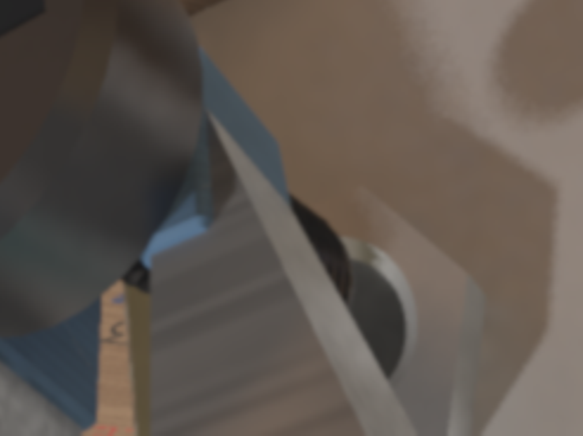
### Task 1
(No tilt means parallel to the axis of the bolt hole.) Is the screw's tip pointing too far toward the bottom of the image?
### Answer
No
